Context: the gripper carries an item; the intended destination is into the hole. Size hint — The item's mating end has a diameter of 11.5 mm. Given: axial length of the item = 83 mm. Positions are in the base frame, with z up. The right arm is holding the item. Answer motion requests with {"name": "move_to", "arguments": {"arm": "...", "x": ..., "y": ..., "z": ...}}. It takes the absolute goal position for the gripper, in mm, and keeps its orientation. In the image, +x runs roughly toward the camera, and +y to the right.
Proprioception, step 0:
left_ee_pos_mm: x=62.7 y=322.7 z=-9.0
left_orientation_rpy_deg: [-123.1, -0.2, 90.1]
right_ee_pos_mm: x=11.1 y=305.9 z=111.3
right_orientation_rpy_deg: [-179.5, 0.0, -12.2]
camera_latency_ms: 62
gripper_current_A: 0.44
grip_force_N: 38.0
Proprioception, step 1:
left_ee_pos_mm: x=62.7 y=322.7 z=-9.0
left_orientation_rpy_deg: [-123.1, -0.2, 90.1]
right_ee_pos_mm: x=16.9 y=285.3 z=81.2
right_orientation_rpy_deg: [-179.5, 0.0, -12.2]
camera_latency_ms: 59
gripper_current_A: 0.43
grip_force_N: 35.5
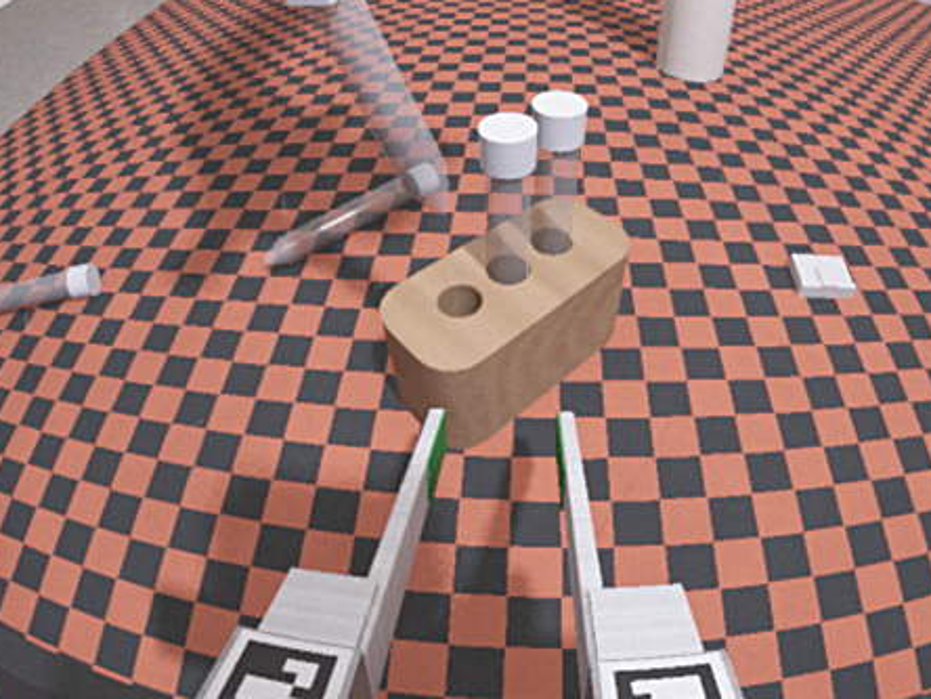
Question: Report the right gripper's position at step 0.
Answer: x=11.1 y=305.9 z=111.3
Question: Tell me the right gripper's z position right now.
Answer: 81.2 mm
